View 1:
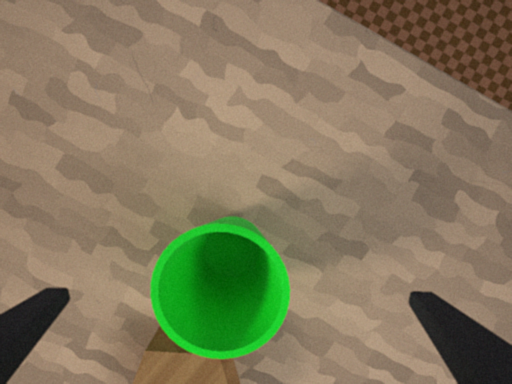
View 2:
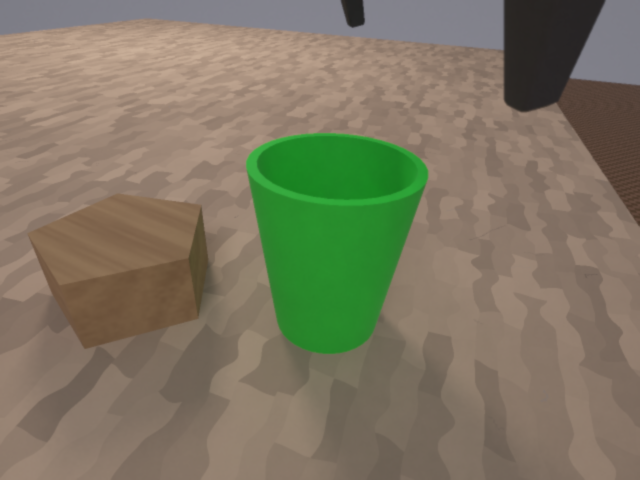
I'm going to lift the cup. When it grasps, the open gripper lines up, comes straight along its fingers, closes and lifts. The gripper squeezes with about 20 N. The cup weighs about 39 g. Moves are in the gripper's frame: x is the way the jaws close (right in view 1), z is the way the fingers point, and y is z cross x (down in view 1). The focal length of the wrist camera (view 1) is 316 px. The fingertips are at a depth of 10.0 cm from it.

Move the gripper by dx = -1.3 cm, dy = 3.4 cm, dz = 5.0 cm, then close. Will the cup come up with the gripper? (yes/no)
yes

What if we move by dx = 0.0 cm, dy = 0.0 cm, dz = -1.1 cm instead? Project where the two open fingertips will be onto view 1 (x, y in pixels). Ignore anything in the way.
[48, 318] and [426, 322]

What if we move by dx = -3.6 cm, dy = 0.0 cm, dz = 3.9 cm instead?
[35, 234] and [284, 236]
